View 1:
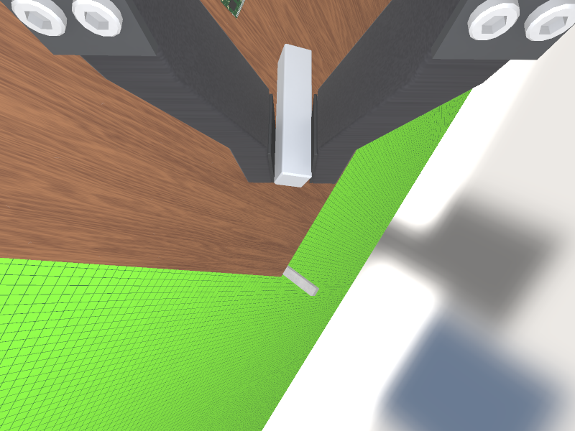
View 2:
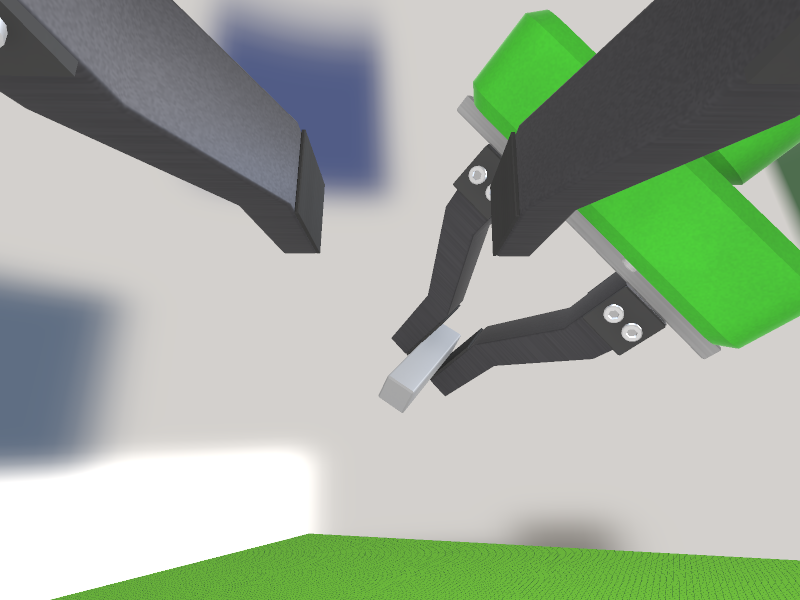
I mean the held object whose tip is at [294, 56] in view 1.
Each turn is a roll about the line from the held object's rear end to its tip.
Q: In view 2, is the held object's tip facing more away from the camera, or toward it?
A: Toward
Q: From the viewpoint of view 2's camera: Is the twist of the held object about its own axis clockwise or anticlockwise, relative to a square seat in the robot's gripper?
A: Anticlockwise
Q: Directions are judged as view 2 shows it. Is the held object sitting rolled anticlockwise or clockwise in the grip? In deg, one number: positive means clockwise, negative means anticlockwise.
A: -18
